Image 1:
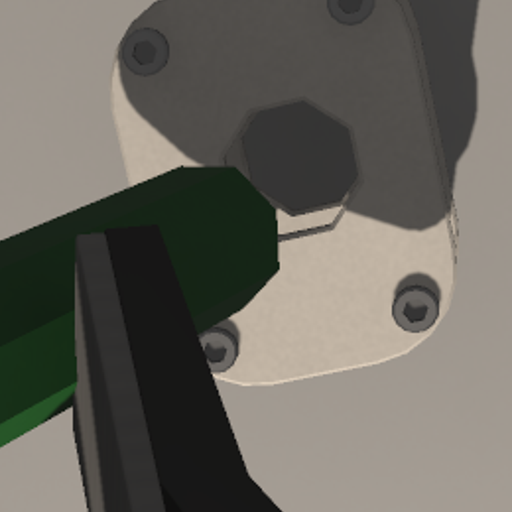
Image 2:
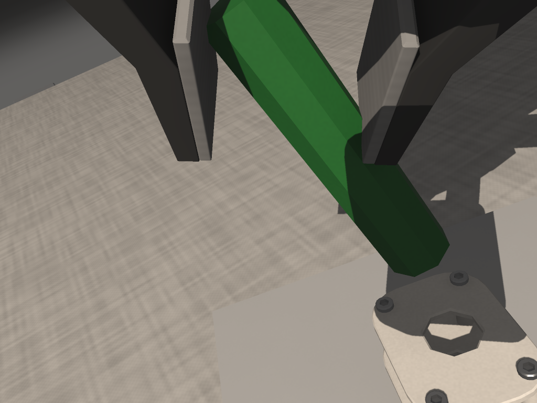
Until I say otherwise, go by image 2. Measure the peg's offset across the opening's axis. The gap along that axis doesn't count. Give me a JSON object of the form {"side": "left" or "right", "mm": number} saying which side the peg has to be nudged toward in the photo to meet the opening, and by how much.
{"side": "right", "mm": 4.5}
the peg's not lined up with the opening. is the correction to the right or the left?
to the right
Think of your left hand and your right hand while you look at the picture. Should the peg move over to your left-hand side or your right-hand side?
It should move over to the right-hand side.
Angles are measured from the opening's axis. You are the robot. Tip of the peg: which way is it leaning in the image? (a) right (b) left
a
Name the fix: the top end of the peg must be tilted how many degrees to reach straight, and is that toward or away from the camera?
5 degrees away from the camera
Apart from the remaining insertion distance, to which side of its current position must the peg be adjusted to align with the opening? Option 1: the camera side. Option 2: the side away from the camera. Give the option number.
2
